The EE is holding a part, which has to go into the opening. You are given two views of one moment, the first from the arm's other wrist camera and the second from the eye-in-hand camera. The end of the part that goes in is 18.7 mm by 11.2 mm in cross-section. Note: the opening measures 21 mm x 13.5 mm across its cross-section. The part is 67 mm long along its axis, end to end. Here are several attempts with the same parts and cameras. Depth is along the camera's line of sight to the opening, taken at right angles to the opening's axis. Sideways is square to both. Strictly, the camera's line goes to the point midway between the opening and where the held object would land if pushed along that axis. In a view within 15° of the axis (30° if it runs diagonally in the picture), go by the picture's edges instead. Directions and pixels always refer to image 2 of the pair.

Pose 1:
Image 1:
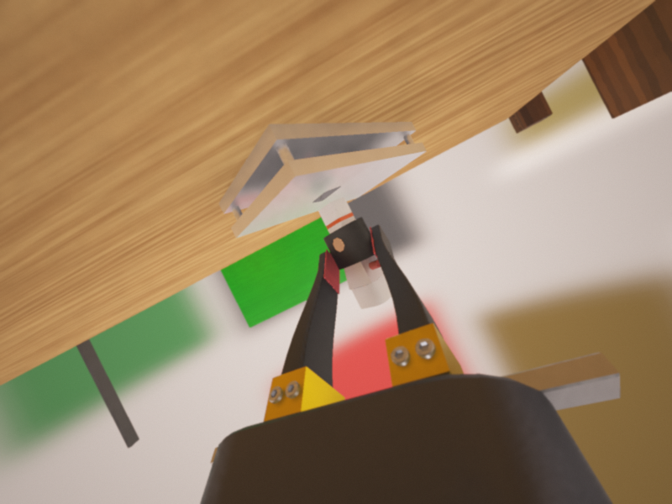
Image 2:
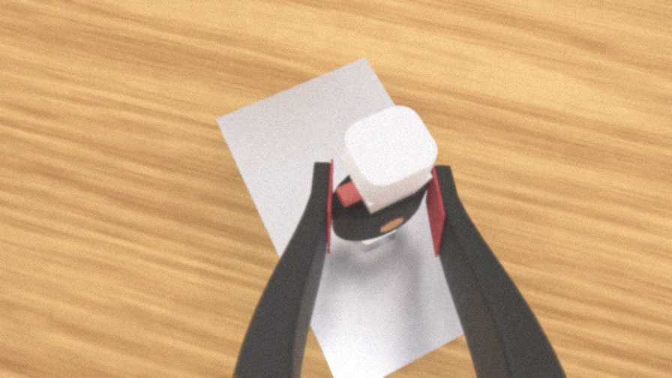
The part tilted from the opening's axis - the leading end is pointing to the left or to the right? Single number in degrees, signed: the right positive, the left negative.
0
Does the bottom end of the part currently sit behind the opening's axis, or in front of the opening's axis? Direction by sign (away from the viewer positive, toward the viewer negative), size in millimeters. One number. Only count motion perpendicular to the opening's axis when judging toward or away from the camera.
0
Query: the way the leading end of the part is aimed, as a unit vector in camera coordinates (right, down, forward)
[0.01, 0.38, 0.92]

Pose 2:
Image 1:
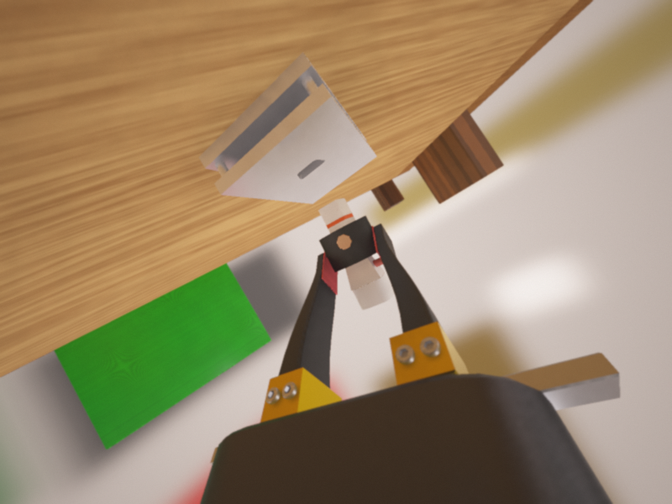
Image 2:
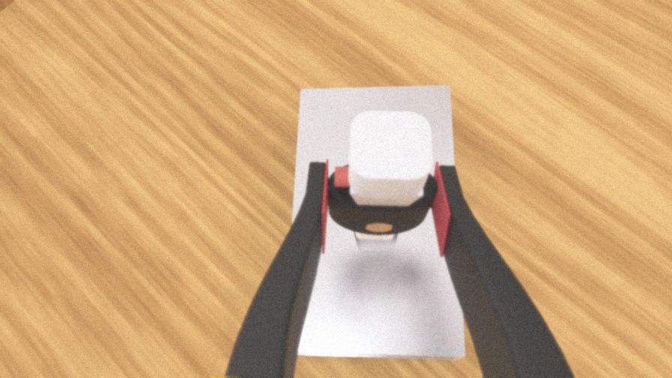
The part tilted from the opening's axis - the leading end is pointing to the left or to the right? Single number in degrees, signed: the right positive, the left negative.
-5
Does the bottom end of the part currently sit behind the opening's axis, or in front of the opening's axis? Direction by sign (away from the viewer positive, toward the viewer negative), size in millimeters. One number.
-4
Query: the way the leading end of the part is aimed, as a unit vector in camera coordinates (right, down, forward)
[0.01, 0.38, 0.92]

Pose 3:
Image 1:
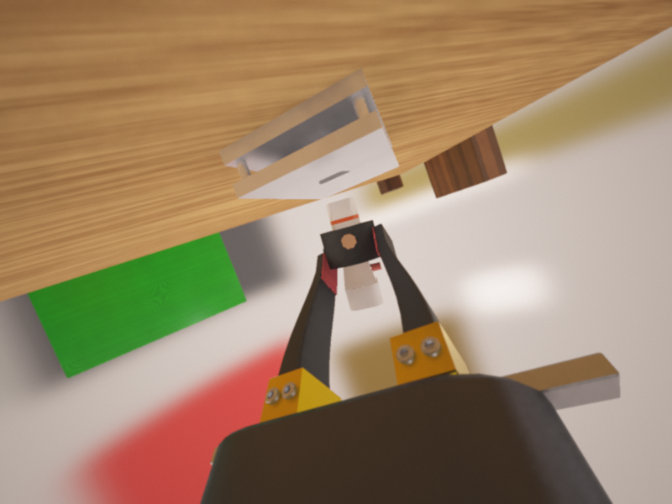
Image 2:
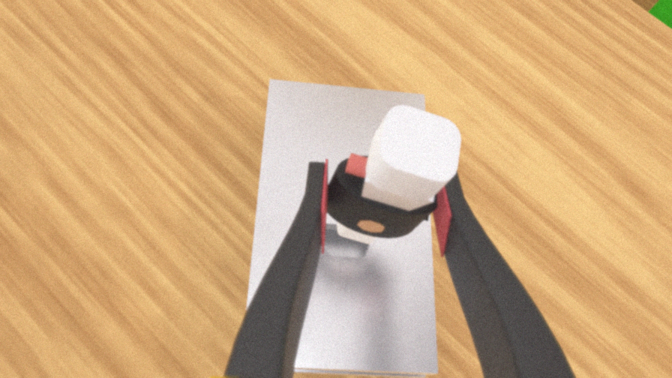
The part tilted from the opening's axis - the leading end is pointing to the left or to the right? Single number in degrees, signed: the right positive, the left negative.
-5
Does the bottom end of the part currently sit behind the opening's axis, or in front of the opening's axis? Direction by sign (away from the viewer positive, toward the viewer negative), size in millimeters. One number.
1
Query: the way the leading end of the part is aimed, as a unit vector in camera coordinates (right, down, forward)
[-0.22, 0.40, 0.89]

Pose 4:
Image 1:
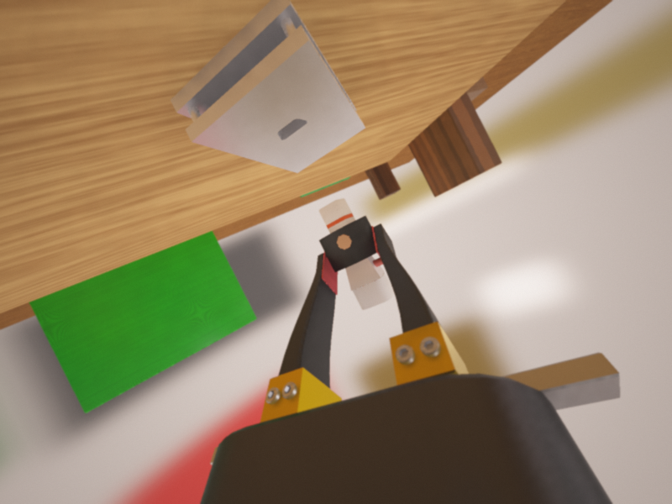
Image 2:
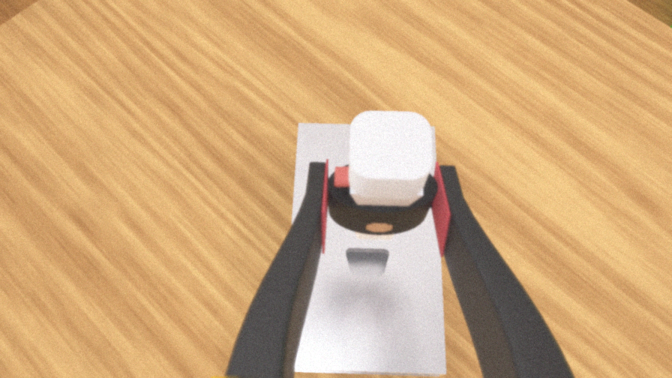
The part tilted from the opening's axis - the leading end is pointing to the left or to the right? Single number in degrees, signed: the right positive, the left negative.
0
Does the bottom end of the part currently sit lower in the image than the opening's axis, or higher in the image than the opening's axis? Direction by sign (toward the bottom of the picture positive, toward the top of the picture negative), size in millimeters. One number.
0
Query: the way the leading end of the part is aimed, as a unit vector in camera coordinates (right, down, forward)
[0.01, 0.38, 0.92]

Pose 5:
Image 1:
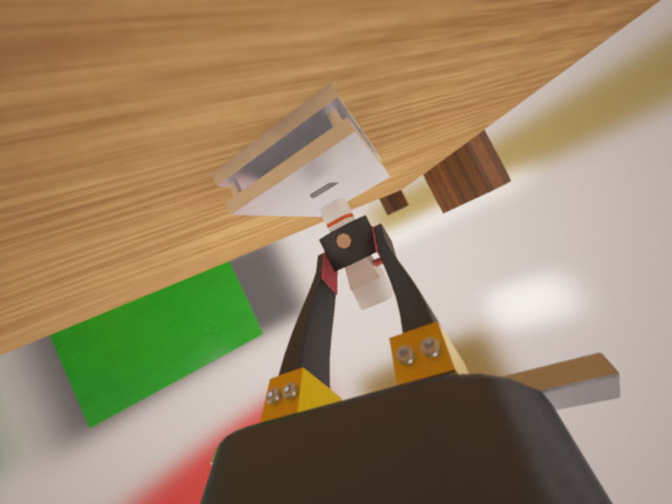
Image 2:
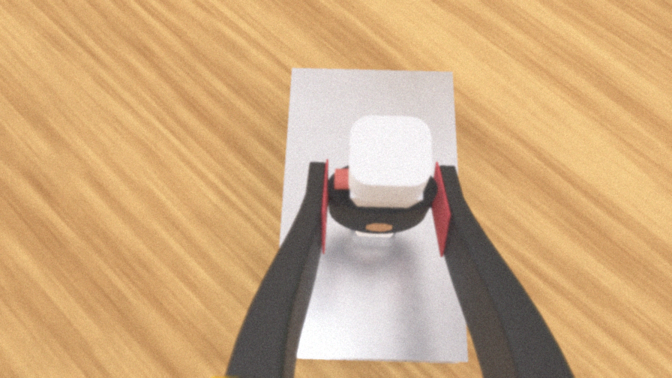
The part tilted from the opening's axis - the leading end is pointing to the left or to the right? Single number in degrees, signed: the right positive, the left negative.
0
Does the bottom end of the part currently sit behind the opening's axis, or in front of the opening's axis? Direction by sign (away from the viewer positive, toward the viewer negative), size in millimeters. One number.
0
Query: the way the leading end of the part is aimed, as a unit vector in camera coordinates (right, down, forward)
[0.01, 0.35, 0.94]

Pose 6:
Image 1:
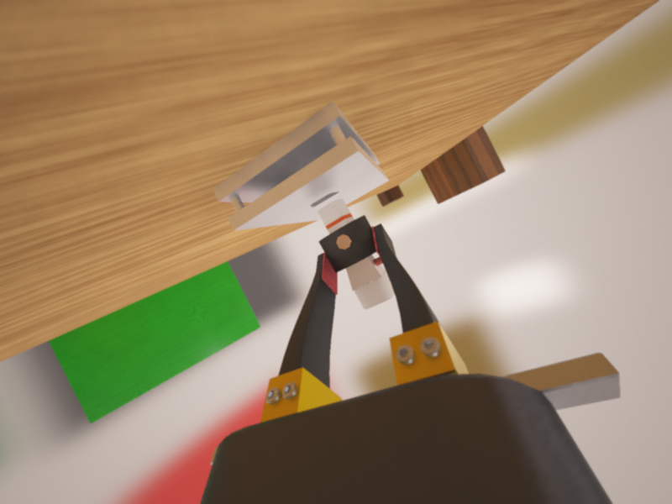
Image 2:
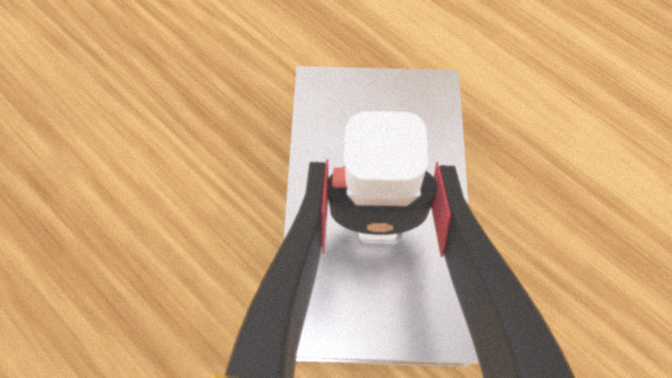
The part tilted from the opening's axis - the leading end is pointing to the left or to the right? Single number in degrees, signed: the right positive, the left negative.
2
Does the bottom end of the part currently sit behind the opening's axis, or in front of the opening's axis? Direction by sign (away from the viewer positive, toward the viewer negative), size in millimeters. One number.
-1
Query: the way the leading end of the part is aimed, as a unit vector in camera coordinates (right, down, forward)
[0.04, 0.38, 0.92]
